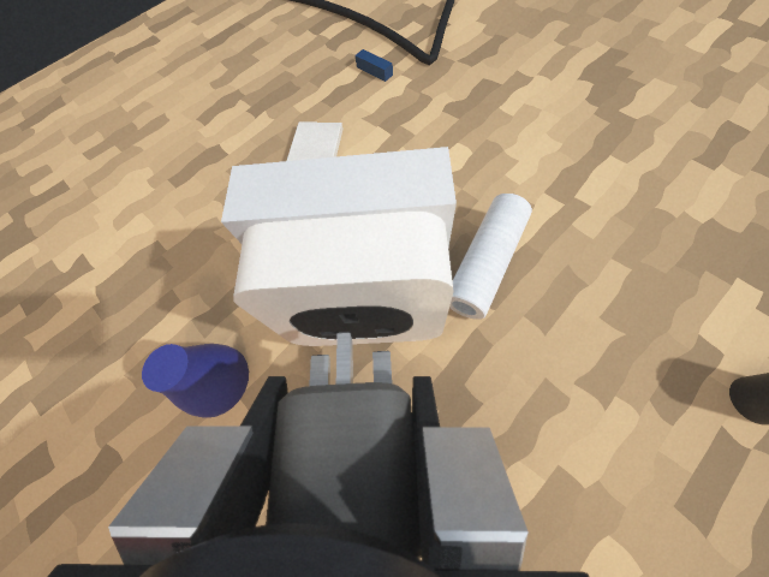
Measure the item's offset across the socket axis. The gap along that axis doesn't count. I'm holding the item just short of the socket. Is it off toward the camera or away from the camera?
It's off toward the camera.
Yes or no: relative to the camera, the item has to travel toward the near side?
No
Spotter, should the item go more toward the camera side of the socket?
No
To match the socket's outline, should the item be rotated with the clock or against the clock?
against
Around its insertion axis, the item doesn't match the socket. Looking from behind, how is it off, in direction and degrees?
Clockwise by 4°
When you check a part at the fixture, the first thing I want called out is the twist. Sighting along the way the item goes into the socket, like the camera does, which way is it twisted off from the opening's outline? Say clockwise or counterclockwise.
clockwise
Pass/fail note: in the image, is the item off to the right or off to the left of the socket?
Off to the left
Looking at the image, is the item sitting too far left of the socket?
Yes
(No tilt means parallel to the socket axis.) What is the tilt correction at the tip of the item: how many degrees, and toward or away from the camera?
7° toward the camera
